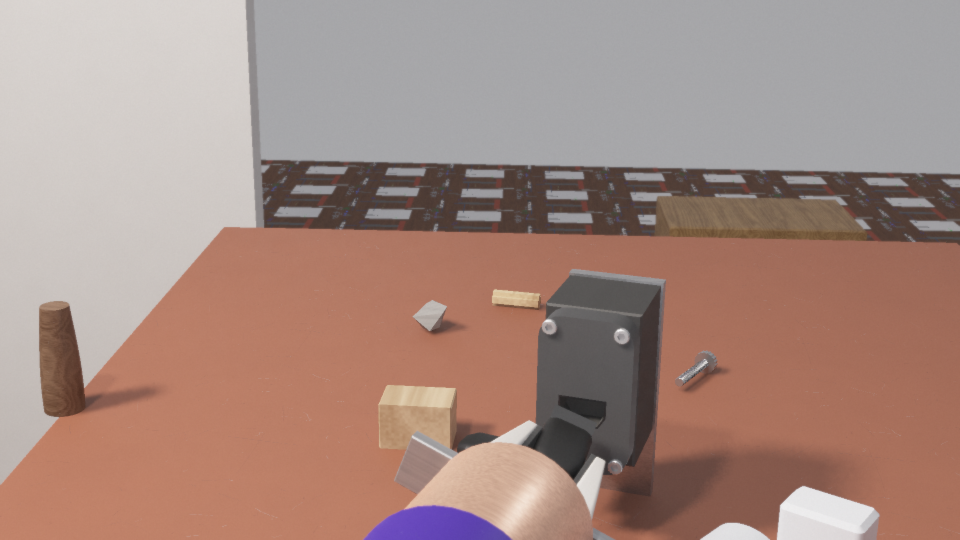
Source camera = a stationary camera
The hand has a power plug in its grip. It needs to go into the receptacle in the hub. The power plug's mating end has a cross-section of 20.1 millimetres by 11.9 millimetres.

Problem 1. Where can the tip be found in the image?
(571, 423)
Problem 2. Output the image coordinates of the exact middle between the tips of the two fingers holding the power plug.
(561, 452)
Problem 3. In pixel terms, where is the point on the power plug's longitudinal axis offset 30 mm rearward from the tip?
(557, 458)
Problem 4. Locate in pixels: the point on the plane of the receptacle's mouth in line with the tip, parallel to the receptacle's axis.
(577, 414)
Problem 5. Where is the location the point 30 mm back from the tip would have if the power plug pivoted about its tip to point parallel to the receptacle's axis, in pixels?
(553, 452)
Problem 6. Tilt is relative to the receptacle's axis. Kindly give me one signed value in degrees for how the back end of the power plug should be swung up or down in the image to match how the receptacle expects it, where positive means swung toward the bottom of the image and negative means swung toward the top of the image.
-5.1°
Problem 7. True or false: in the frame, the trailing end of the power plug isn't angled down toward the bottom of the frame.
False
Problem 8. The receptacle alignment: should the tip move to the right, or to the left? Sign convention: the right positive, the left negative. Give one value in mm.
1.9
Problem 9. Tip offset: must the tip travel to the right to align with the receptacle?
Yes
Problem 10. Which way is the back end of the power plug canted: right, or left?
It's canted right.
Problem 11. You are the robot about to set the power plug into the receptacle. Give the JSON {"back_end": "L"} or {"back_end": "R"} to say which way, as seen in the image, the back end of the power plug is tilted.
{"back_end": "R"}
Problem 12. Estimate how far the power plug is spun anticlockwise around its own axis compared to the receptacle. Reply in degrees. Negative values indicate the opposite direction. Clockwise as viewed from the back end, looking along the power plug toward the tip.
-20.2
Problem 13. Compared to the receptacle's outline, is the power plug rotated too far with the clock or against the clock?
with
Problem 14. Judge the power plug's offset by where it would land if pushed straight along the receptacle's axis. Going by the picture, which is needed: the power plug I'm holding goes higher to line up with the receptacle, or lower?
higher
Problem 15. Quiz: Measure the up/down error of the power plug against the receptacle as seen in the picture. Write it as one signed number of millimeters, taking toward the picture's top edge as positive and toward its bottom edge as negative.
-1.3 mm
